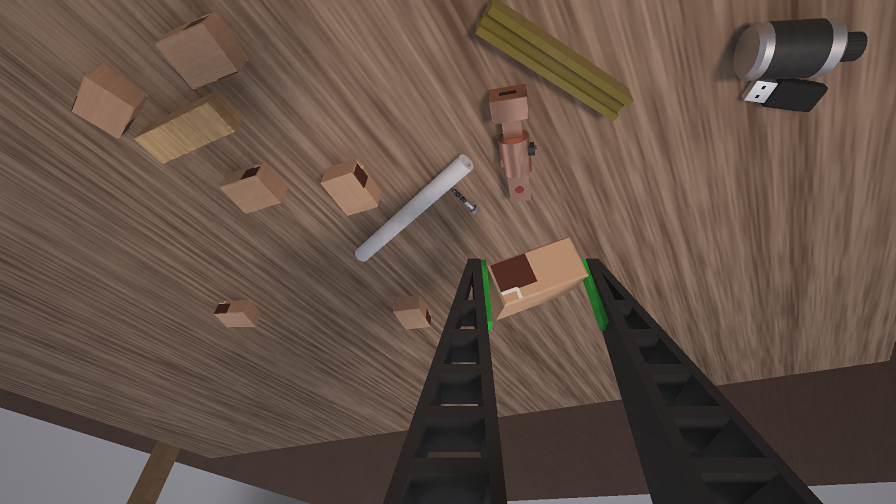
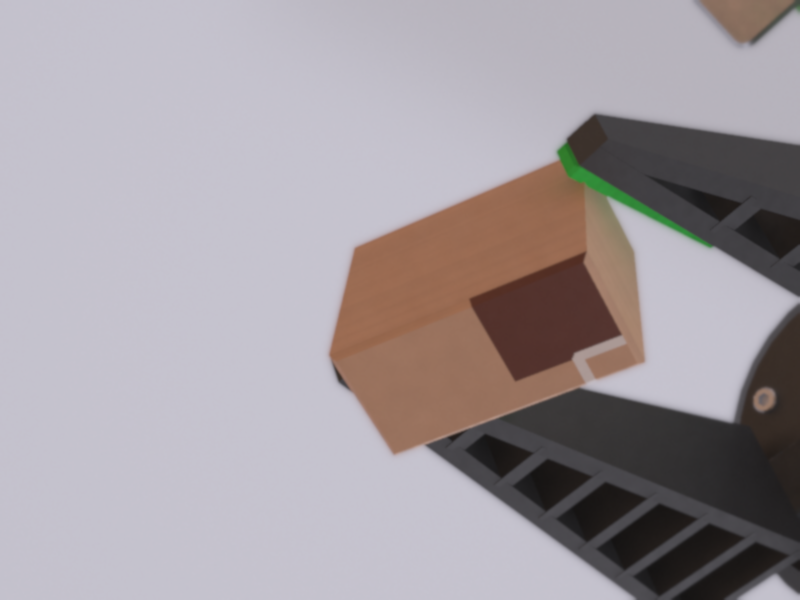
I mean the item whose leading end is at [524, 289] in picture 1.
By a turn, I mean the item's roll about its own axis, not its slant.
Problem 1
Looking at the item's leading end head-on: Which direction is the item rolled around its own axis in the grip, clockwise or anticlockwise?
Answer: Clockwise
